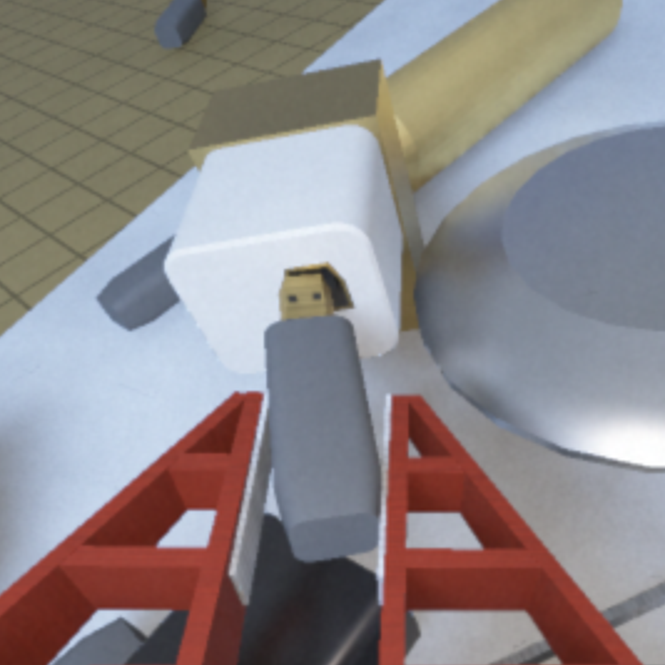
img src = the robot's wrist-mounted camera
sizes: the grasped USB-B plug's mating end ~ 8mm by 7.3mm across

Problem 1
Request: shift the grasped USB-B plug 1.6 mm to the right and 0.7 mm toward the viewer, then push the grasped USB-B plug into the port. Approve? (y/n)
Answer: No. Swing the grasped USB-B plug's tail end 10° to the left and 4° away from the viewer, pivoting on its tip. Twist it 13° anticlockwise, as seen from its tail end. Then make that move, and push it straight in.
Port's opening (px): (316, 289)
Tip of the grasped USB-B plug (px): (304, 294)
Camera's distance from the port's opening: 10.9 cm
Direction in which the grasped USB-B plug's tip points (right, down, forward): [-0.21, -0.76, 0.62]
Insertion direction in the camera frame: [-0.02, -0.79, 0.61]
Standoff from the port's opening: 0.9 mm
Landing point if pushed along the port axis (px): (305, 290)
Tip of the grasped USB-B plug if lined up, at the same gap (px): (315, 293)
